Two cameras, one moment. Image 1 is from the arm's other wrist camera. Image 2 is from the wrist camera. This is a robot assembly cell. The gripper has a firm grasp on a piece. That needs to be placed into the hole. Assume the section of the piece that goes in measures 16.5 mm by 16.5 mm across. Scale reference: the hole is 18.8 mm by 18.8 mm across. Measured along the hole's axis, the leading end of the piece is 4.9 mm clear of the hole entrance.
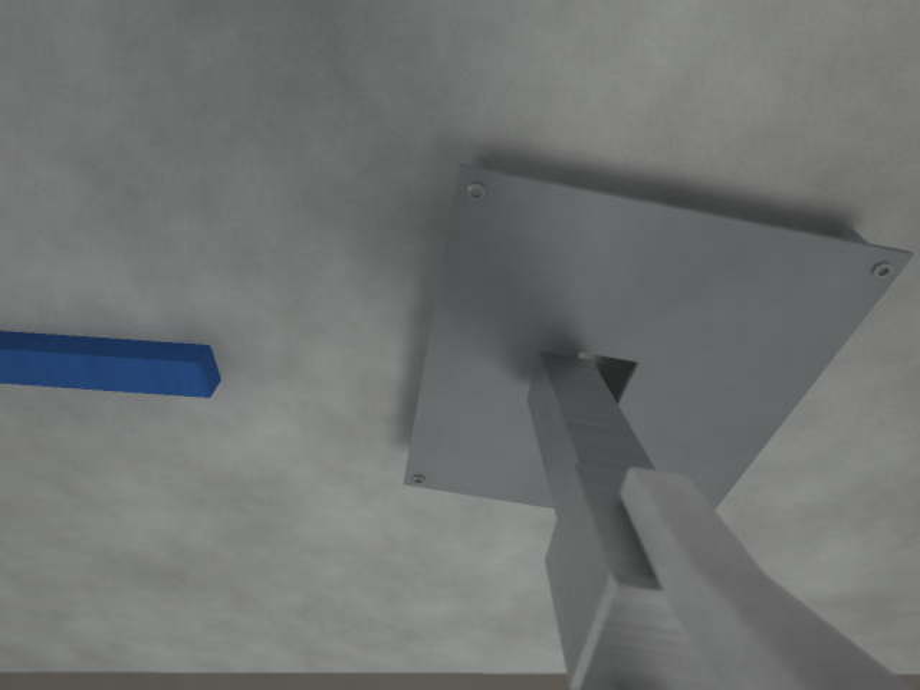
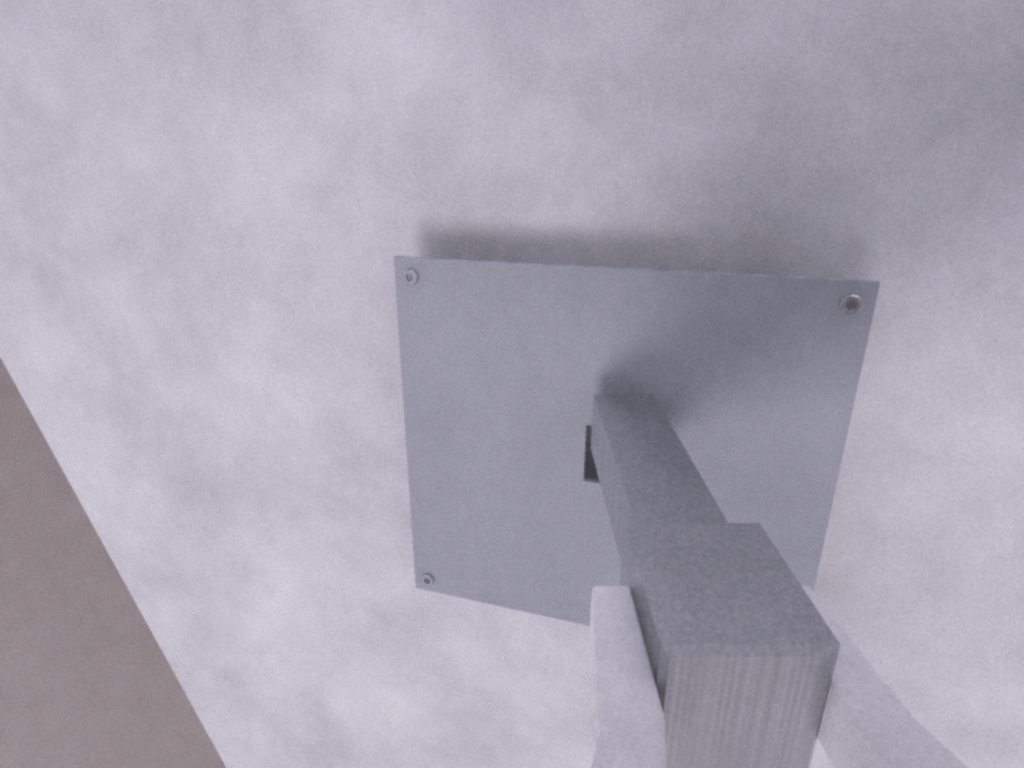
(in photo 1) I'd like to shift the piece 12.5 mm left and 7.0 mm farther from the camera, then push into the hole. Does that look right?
Not yet. That move goes the wrong way. Tilt the piece's back end 8° left and 16° farther from the camera, pivoting on its leading end. Move the piece 12.5 mm right and 7.0 mm farther from the camera. Then guide it straight in.
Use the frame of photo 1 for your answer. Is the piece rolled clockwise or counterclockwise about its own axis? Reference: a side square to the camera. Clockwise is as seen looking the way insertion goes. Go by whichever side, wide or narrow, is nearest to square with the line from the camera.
Clockwise
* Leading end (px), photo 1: (558,379)
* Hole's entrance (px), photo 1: (599,379)
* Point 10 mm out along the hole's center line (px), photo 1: (604,401)
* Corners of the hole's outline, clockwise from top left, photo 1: (580,351), (639,362), (618,405), (562,395)
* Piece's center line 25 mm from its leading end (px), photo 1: (574,418)
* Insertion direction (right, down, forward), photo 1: [0.06, -0.62, 0.79]
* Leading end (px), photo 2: (621,420)
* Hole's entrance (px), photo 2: (615,457)
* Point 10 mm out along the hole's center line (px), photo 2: (610,473)
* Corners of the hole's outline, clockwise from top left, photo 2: (586,424), (650,433), (645,490), (583,480)
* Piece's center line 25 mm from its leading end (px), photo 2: (638,463)
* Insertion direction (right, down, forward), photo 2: [0.30, -0.33, 0.89]
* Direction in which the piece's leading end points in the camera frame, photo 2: [0.00, -0.36, 0.93]
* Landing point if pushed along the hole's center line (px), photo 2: (623,414)
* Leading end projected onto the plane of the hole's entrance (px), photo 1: (557,368)
